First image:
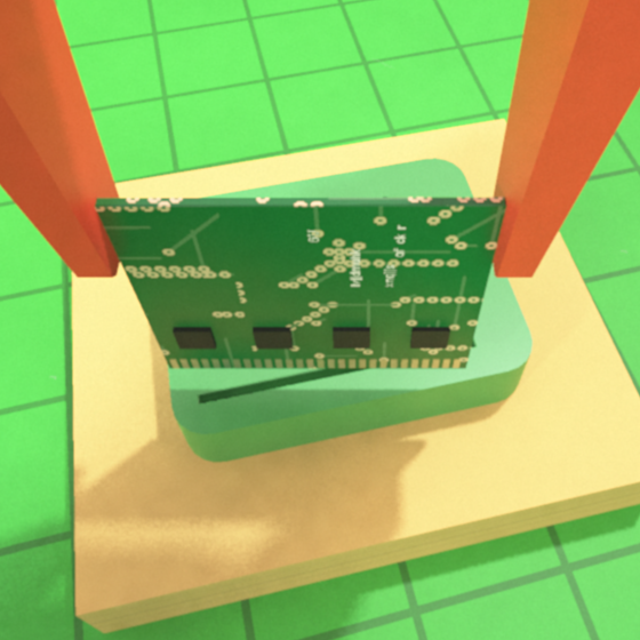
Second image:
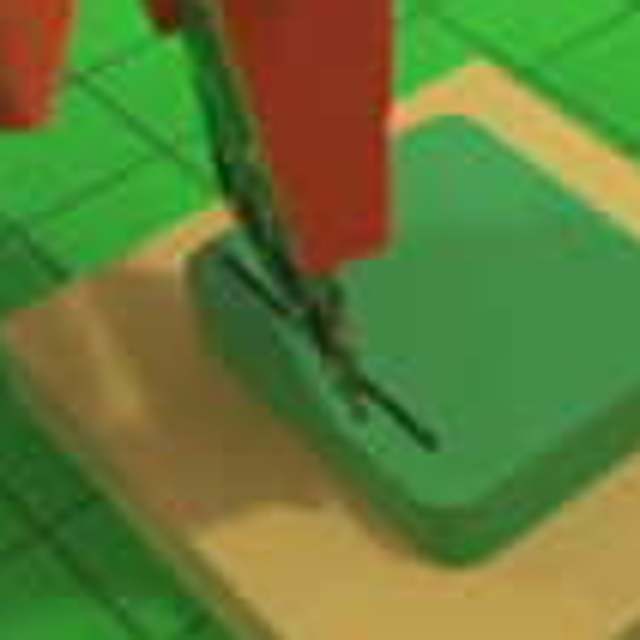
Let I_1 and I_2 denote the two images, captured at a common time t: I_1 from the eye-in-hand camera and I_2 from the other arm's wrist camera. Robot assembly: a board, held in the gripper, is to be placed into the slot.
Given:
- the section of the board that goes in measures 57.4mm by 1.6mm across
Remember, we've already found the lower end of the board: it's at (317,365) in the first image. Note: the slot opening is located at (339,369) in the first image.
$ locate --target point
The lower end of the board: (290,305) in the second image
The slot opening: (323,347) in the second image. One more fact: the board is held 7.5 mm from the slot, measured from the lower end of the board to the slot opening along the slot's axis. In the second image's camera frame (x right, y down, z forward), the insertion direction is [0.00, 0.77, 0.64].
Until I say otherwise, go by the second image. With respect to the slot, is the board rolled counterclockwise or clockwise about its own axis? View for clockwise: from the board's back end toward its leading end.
Clockwise
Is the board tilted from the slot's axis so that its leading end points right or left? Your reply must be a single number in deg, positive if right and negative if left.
+0.5
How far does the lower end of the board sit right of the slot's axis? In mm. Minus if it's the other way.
-4
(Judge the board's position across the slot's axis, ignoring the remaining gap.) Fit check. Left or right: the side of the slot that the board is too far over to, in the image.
Left
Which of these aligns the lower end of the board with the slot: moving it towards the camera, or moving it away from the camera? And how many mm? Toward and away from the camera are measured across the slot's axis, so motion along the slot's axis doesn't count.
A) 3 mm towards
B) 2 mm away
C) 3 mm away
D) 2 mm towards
A
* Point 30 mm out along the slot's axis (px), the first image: (335,288)
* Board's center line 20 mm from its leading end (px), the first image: (312,311)
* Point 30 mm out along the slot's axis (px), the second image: (296,208)
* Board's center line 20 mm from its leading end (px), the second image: (269,212)
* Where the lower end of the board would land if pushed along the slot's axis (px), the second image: (297,338)
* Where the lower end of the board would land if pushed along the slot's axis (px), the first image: (319,382)
